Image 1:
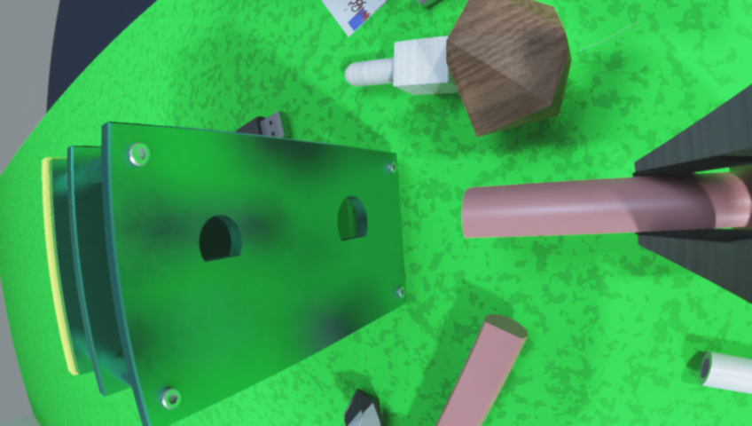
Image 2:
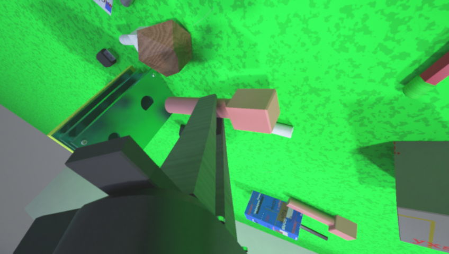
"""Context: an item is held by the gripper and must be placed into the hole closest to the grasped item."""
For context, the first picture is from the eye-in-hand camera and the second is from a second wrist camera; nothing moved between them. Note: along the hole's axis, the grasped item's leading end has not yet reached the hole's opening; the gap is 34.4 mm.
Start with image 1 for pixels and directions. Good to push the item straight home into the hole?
Not yet. Twist the item 3° counterclockwise, as seen from its rear end. Then guide it straight in.
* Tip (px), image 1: [471, 218]
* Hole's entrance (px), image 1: [353, 222]
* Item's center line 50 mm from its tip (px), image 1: [678, 208]
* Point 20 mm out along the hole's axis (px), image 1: [418, 220]
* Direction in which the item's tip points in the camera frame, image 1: [-0.86, 0.05, 0.51]
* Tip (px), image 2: [171, 104]
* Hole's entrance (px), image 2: [147, 103]
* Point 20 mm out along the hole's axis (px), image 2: [160, 104]
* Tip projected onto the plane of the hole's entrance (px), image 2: [147, 103]
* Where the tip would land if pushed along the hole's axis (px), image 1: [353, 223]
